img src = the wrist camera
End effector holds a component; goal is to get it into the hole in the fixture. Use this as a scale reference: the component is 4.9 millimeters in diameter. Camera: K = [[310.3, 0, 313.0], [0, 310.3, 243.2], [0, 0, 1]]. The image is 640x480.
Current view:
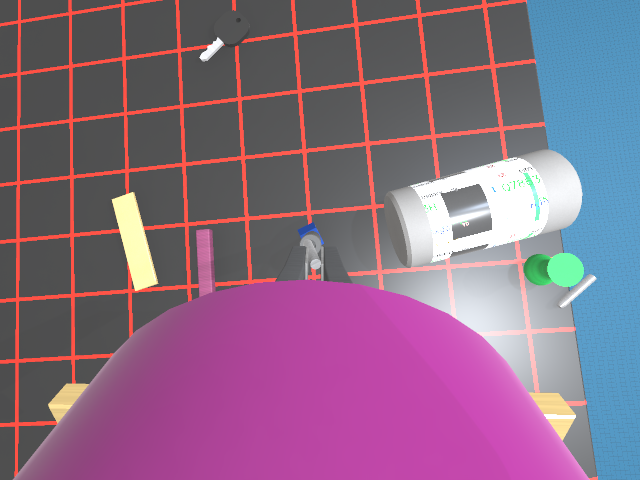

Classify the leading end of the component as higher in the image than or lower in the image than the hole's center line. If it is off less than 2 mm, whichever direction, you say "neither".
Higher

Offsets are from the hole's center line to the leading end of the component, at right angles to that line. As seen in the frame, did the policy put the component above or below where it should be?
Above

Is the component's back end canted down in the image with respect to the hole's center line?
Yes

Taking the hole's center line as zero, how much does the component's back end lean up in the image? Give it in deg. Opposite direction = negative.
-15

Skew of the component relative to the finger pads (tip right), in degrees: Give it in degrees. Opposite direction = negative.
-10

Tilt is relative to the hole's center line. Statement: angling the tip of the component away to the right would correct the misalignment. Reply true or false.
true

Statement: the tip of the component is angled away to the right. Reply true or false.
false
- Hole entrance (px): [310, 245]
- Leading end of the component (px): [306, 242]
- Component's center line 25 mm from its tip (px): [314, 260]
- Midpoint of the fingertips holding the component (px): [314, 256]
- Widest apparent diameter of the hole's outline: 11 px
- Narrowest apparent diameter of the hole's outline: 11 px
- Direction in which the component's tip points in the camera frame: [-0.16, -0.33, 0.93]

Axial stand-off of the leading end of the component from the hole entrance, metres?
Can't tell exactly from nearly end-on: about 0.005 to 0.024 m. A side view would help.
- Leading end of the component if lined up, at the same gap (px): [309, 247]
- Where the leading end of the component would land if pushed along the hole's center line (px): [307, 240]
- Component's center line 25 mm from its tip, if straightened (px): [304, 246]
